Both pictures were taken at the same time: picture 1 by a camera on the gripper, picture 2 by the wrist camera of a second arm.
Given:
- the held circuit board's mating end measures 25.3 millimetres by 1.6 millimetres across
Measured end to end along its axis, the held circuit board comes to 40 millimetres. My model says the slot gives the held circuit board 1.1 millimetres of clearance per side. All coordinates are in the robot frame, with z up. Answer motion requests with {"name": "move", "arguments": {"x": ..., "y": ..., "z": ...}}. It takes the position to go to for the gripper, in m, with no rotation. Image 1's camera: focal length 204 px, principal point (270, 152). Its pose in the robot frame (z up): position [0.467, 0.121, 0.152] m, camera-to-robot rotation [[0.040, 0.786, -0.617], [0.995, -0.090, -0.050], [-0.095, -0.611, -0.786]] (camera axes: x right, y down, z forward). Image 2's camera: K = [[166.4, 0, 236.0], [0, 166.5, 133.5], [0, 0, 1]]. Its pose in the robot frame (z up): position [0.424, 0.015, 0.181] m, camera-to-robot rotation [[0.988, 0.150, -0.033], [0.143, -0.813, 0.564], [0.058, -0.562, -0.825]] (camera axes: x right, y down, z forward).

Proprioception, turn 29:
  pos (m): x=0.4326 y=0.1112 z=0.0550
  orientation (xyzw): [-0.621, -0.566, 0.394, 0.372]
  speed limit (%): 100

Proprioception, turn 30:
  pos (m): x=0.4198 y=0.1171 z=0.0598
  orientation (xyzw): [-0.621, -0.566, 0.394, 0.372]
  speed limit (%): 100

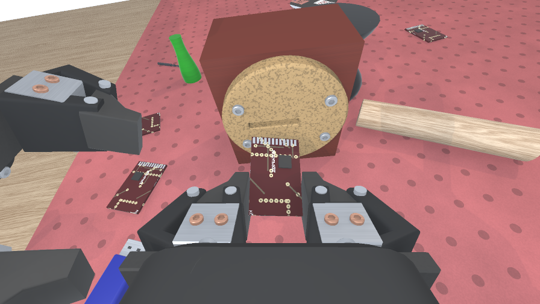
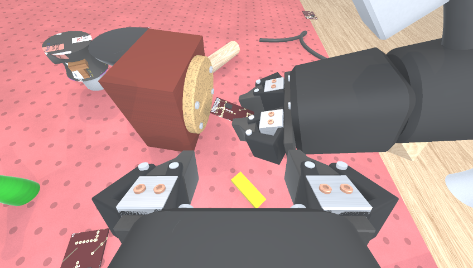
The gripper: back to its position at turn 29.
{"name": "move", "arguments": {"x": 0.4326, "y": 0.1112, "z": 0.0550}}

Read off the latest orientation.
[-0.621, -0.566, 0.394, 0.372]

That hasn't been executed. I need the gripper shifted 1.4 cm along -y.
{"name": "move", "arguments": {"x": 0.4198, "y": 0.1031, "z": 0.0598}}
